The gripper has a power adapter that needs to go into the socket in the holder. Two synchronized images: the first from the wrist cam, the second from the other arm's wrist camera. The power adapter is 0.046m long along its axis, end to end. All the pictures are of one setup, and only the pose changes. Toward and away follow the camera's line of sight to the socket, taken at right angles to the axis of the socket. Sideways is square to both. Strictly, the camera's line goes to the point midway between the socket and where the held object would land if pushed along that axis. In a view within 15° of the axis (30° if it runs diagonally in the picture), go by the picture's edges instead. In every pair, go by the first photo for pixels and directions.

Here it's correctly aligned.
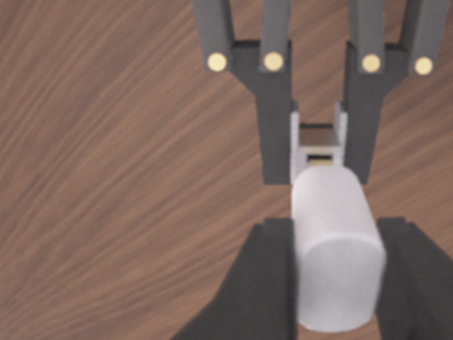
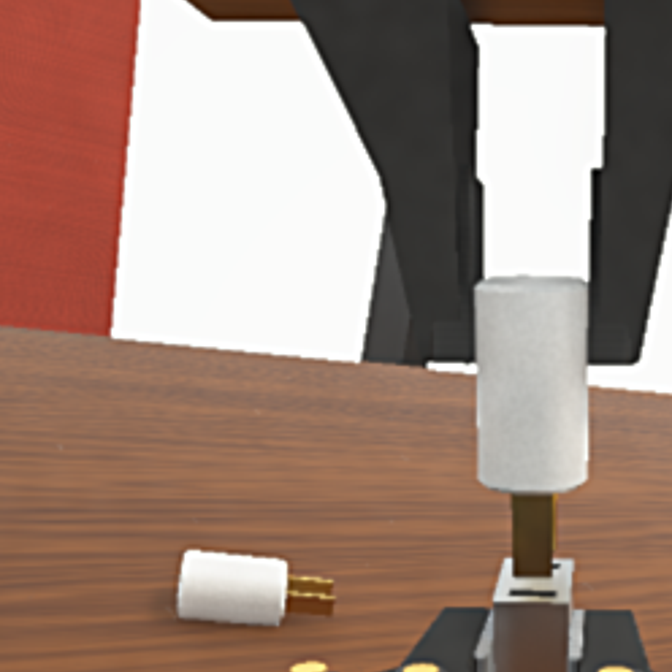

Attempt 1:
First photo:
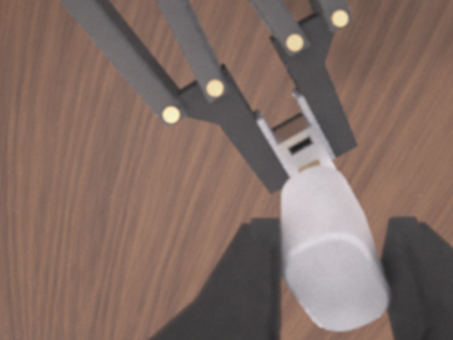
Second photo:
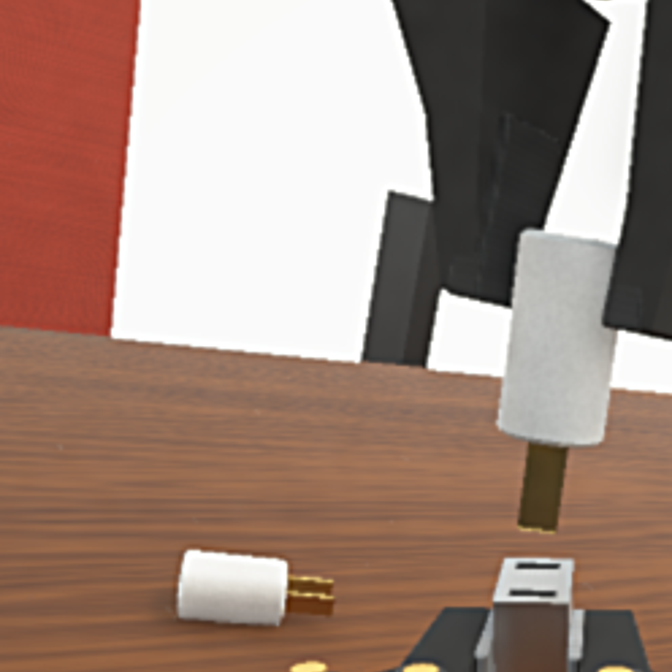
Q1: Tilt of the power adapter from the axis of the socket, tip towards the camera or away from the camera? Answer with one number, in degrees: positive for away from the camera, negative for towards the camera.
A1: -2
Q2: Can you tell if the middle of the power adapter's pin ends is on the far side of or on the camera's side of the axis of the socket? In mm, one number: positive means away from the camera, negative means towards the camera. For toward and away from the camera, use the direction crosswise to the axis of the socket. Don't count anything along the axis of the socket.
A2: 3.1
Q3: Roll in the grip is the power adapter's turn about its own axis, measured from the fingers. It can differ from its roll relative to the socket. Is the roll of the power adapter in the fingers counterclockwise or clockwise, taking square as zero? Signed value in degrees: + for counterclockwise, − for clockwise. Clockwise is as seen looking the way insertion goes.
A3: 30
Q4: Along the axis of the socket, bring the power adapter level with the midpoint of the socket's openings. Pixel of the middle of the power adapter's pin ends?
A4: [313, 172]
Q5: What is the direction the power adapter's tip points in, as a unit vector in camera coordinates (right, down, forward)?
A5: [0.01, -0.40, 0.92]

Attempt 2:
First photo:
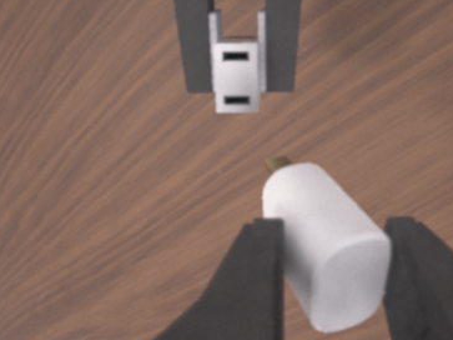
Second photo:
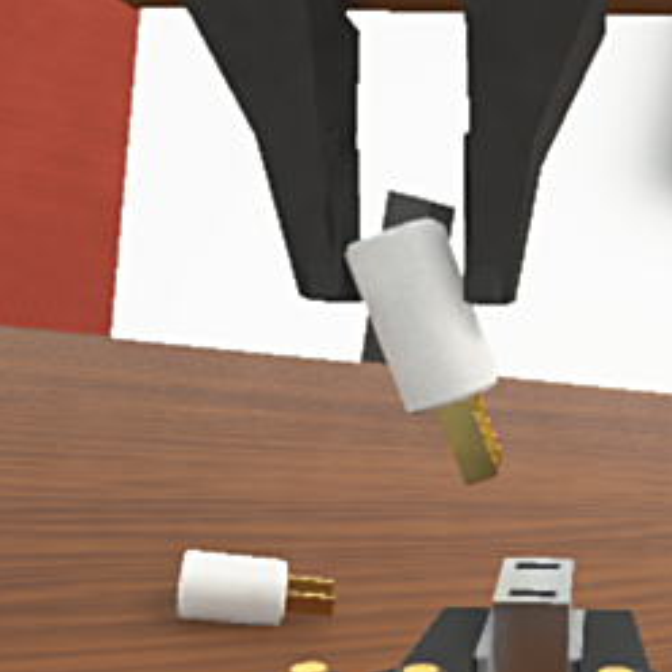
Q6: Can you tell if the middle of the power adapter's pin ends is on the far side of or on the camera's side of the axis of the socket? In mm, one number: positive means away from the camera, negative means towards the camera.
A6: 23.3
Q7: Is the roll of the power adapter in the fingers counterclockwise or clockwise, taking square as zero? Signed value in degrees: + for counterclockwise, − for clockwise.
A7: 2
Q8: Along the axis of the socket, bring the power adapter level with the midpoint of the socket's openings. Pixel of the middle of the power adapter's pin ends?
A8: [275, 164]
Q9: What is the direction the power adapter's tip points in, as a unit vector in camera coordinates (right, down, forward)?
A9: [-0.33, -0.43, 0.84]

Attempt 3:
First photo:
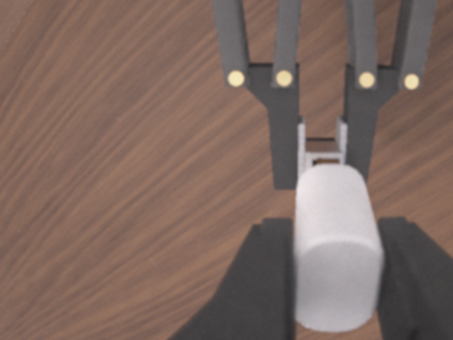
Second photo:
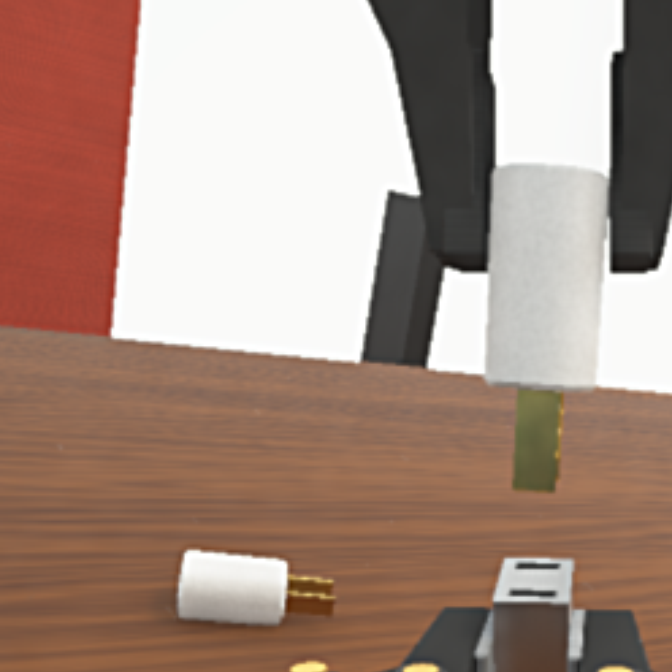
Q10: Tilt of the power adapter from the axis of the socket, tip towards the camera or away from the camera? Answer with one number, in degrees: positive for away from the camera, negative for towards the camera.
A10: -7
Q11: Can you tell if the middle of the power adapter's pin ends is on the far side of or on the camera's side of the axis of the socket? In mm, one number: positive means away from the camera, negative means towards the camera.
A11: -6.7
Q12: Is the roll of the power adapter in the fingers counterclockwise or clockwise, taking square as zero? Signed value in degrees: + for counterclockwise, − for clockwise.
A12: 0
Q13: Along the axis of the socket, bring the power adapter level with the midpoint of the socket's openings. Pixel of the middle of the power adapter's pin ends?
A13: [321, 162]
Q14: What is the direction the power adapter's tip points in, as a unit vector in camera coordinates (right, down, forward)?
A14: [0.07, -0.42, 0.90]
